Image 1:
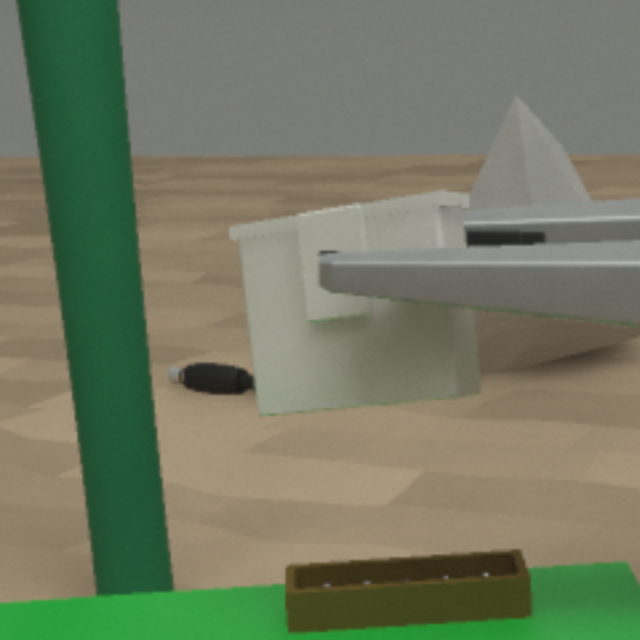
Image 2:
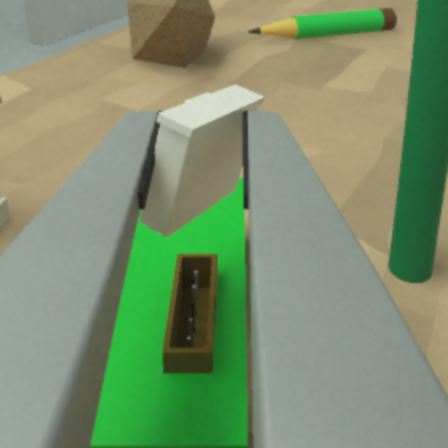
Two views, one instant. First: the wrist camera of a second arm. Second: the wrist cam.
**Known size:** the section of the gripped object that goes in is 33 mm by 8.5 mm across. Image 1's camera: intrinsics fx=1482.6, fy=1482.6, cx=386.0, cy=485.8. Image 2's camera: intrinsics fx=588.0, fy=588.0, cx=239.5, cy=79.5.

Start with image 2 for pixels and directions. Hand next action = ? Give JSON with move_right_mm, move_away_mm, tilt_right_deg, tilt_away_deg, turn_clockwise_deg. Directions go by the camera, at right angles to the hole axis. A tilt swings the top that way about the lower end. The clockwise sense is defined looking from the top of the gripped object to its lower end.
{"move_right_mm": -0.4, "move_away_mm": -4.2, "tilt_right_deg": -14, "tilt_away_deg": -1, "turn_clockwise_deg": -30}
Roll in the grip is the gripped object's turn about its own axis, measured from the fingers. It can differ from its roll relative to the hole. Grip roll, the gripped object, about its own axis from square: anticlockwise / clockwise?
clockwise
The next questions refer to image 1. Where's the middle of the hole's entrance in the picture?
(405, 570)
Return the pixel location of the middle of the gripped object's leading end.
(367, 405)
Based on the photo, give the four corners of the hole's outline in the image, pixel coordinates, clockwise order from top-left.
(295, 567), (512, 553), (520, 574), (294, 589)
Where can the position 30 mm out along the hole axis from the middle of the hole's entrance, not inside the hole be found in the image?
(395, 376)
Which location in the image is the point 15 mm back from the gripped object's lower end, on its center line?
(356, 301)
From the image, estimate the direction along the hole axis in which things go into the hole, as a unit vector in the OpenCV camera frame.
[0.05, 0.95, 0.31]
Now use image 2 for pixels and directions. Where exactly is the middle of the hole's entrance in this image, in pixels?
(192, 297)
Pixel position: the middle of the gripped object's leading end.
(191, 204)
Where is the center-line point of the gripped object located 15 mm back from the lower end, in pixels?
(204, 152)
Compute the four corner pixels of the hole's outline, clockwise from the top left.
(181, 256), (212, 256), (205, 348), (168, 348)
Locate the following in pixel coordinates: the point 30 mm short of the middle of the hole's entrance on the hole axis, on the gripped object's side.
(189, 200)
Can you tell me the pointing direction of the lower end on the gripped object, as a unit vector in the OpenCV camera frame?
[-0.24, 0.92, 0.31]
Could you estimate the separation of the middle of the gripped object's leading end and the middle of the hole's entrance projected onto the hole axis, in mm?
26 mm
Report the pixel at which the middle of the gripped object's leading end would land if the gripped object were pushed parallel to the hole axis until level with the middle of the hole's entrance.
(193, 286)
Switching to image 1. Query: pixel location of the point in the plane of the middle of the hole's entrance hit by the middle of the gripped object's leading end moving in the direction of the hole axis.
(377, 572)
